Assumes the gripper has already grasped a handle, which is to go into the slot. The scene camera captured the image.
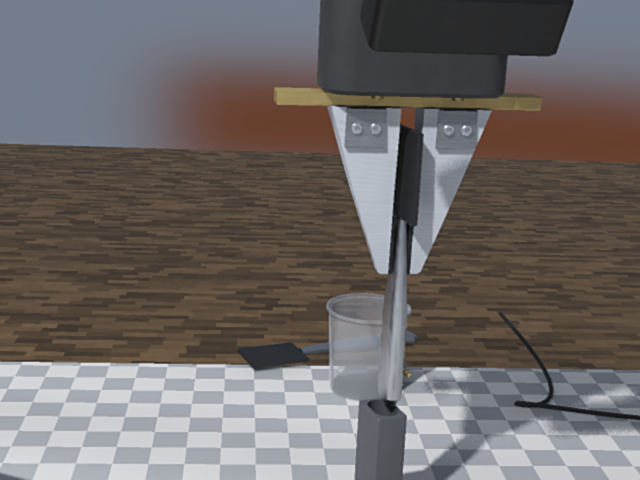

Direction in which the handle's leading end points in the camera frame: [-0.04, 0.96, 0.26]
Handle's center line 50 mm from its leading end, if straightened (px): [395, 298]
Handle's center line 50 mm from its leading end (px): [395, 298]
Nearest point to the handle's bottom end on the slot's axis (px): [382, 404]
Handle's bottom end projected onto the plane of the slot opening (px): [388, 405]
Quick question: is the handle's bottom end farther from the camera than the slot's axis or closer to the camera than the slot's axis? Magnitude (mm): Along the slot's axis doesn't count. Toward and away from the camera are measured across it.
Farther, 3.5 mm
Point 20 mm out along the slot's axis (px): [385, 367]
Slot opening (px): [382, 407]
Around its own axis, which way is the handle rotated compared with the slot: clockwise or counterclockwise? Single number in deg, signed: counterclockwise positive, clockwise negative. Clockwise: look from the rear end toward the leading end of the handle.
-4
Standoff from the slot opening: 1.7 mm
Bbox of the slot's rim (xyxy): [367, 399, 398, 416]
